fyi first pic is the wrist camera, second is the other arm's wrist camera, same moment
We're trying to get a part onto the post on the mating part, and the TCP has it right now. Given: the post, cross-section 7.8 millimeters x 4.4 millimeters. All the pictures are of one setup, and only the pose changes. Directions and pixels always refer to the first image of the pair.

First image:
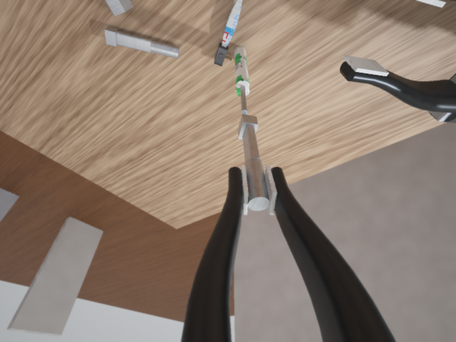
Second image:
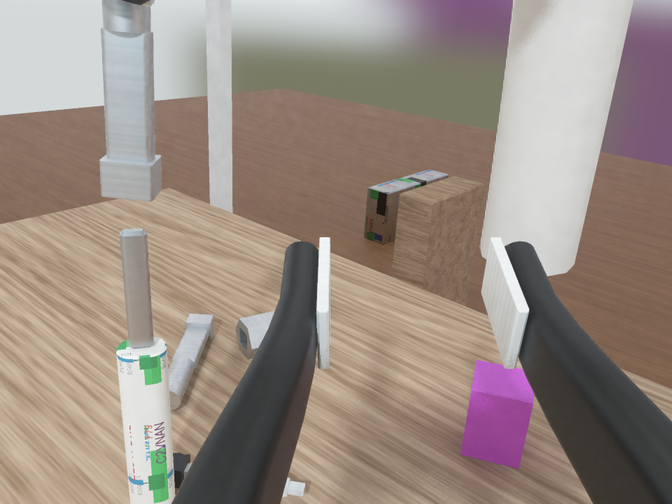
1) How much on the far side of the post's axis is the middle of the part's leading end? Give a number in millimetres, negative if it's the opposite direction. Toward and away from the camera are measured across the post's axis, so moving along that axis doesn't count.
-0.5

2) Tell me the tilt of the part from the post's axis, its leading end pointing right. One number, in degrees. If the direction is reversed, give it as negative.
-2
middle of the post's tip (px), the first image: (244, 114)

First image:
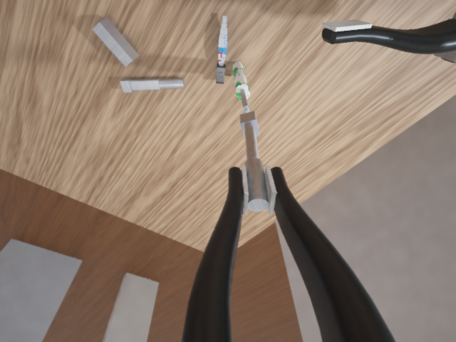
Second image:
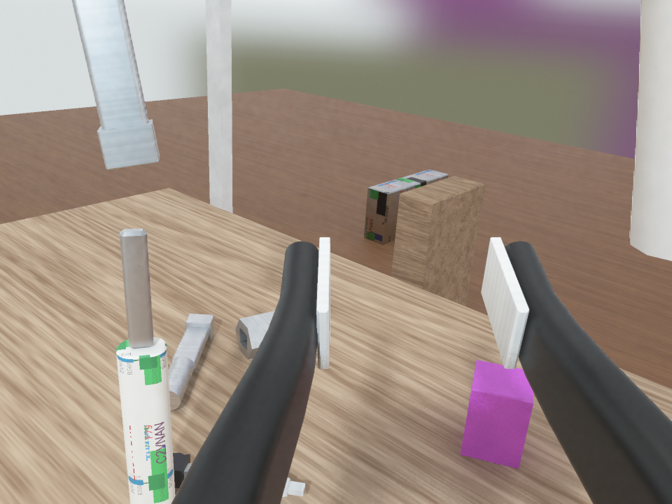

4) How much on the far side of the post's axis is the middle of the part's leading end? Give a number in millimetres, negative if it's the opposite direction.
-1.7

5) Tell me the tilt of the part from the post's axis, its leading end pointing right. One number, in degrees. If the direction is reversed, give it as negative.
4
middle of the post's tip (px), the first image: (246, 110)
